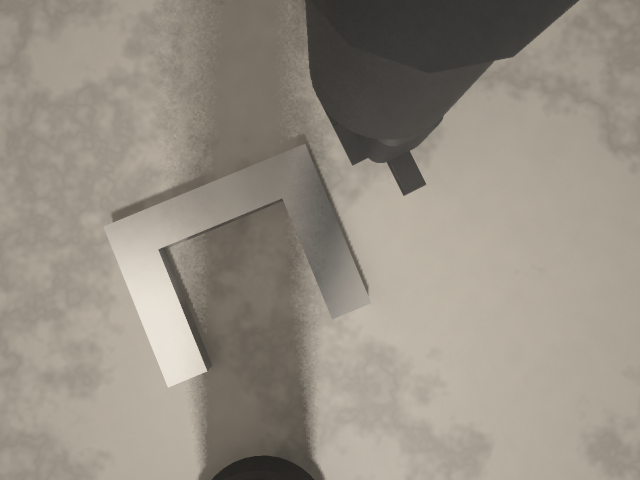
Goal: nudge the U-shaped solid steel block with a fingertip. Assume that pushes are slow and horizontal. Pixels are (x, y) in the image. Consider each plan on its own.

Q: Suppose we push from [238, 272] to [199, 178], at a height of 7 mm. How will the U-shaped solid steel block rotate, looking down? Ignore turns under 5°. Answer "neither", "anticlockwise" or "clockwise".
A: neither

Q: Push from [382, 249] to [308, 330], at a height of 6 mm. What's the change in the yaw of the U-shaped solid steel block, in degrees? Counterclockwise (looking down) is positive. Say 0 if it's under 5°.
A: -28

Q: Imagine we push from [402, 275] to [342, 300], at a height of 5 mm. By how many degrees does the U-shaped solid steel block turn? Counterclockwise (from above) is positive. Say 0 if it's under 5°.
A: -9

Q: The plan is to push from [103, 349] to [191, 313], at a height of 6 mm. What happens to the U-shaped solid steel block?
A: It slides, and turns counterclockwise by about 10° (seen from above).

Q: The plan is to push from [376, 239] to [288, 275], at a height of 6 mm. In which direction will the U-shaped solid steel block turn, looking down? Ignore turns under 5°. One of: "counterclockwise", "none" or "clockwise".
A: clockwise

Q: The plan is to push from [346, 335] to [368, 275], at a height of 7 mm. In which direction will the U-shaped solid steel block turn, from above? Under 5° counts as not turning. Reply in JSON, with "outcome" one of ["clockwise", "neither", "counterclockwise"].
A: {"outcome": "counterclockwise"}
